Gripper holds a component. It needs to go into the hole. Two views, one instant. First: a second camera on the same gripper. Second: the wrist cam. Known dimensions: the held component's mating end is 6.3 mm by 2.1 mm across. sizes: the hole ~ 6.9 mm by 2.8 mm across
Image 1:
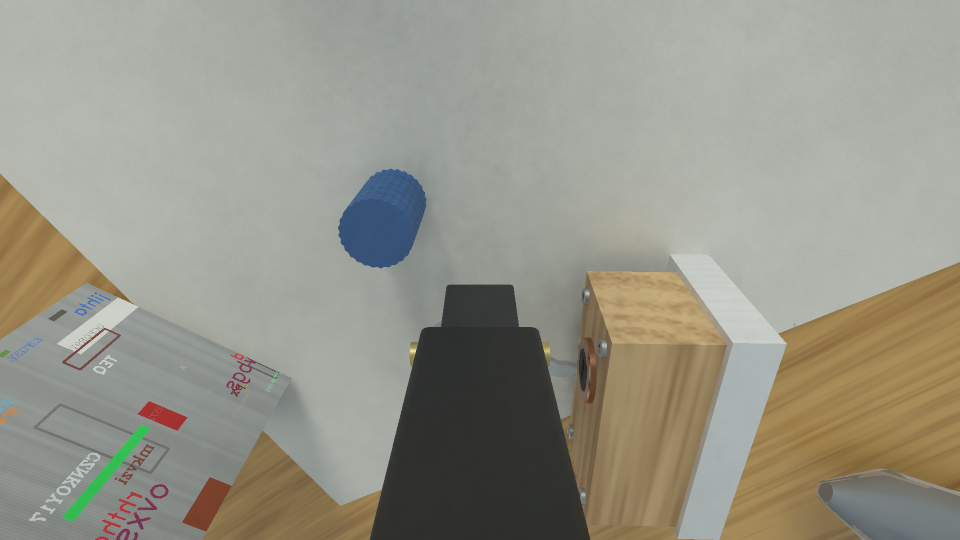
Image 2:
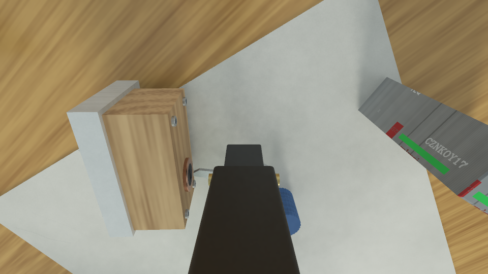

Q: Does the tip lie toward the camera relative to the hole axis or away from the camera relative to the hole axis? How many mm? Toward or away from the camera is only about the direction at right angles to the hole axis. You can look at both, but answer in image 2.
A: away, 0.7 mm

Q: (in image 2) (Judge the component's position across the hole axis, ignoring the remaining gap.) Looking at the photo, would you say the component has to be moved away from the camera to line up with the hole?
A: No

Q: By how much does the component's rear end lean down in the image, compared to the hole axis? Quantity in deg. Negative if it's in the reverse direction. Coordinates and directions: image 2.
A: 6

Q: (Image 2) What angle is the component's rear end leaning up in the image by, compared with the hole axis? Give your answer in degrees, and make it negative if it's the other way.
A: -6

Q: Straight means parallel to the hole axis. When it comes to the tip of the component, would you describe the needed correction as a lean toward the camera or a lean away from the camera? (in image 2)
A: Away

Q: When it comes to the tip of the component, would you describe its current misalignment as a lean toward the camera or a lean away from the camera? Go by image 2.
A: Toward
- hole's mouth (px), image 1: (582, 369)
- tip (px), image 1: (576, 367)
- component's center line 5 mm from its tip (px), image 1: (559, 365)
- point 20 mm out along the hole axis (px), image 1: (513, 368)
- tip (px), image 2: (193, 173)
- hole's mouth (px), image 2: (190, 174)
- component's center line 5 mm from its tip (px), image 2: (202, 174)
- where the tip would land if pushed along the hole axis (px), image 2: (190, 173)
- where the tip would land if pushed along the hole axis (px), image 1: (582, 368)
